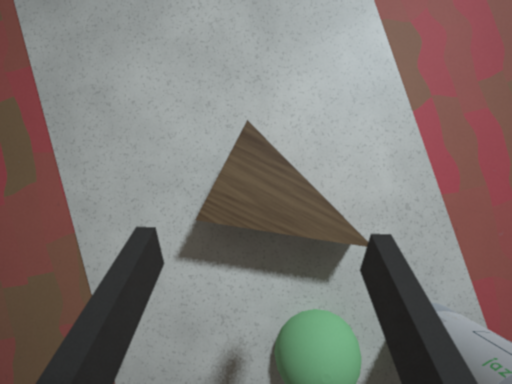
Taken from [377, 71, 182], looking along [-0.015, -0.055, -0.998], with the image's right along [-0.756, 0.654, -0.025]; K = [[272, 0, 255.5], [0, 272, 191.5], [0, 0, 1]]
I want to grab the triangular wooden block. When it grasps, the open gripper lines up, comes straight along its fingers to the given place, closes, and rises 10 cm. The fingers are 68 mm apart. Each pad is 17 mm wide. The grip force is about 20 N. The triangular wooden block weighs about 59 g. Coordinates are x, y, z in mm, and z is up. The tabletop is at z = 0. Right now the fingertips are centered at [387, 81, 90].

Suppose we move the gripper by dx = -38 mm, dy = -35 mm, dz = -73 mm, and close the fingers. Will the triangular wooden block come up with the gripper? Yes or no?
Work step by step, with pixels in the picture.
Open fingertips: [217, 143] and [328, 145]
Their height above the table: 17 mm
Way in: clear.
The fingers overlap it by 27 mm from their tips.
They meet a corner or a slope.
That's too steep for friction to hold.
Answer: No

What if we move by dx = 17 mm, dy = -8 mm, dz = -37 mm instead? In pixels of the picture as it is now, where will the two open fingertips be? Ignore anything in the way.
[152, 243] and [295, 247]
